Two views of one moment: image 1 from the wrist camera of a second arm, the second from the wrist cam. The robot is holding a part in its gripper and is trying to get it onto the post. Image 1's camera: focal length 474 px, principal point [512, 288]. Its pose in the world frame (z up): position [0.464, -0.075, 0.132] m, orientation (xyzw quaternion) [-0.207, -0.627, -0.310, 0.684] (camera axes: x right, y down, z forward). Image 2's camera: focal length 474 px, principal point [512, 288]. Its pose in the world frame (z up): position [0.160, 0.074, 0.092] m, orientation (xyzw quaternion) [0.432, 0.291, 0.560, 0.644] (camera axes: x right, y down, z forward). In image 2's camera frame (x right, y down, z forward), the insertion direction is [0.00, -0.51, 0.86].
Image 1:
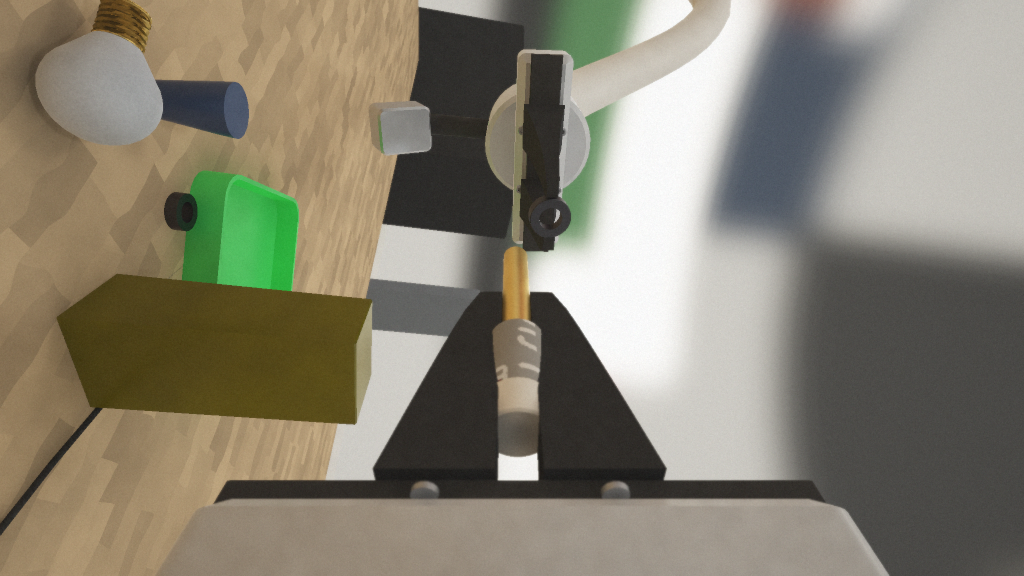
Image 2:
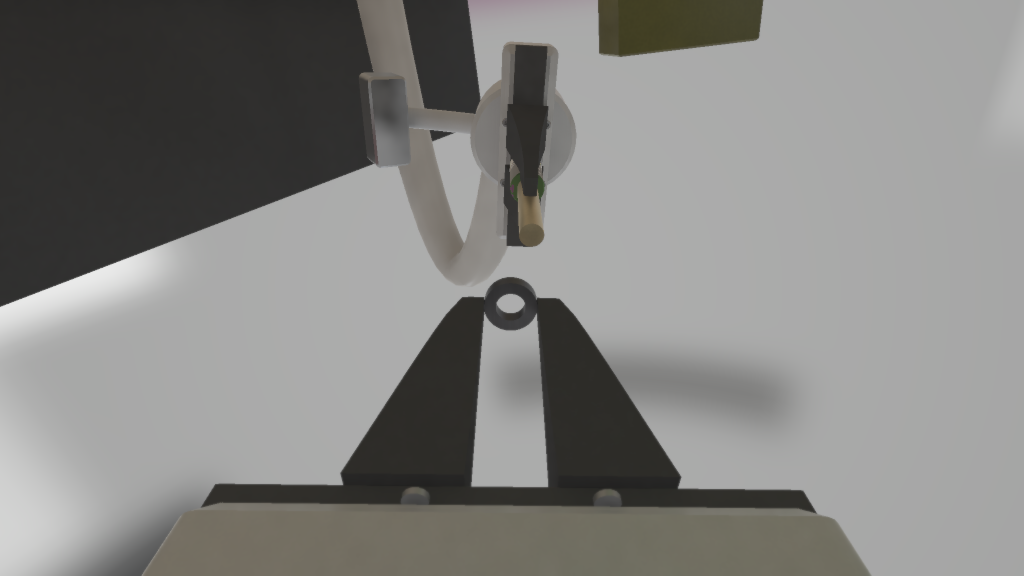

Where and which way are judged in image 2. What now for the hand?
Swing the part's tail end 6° to the far side, pivoting on its leading end. Move the part 8.4 mm right and 14.3 mm to the near side. Then push it straight on.
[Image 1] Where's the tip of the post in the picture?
[515, 257]
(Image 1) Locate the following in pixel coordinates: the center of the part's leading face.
[550, 219]
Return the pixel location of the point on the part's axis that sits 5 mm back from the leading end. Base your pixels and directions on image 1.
[548, 214]
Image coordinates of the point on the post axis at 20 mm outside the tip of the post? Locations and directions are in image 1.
[515, 235]
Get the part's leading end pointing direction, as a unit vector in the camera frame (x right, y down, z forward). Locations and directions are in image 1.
[0.10, 0.52, -0.85]
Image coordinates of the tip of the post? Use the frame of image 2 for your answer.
[531, 235]
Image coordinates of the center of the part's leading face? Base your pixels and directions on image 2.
[510, 300]
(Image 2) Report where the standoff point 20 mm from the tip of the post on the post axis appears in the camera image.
[533, 260]
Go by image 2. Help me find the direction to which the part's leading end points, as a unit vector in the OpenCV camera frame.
[0.00, -0.42, 0.91]
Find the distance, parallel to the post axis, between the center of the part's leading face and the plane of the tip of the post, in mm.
21.6 mm
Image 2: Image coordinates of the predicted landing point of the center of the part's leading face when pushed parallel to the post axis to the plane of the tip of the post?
[510, 270]
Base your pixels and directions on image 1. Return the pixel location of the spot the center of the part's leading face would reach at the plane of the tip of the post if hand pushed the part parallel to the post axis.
[554, 241]
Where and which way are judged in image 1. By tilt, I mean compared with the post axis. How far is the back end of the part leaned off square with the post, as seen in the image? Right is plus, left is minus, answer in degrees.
-6°
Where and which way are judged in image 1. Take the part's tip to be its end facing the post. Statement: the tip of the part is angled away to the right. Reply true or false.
true
